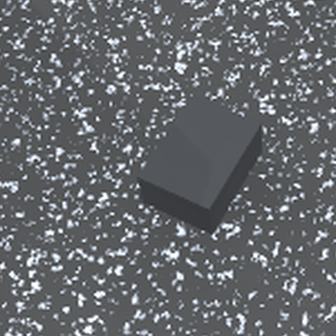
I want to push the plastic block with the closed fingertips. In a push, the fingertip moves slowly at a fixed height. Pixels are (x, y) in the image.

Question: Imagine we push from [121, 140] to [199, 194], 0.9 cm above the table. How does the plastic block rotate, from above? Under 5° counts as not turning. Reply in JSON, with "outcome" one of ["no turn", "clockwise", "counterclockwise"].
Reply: {"outcome": "counterclockwise"}
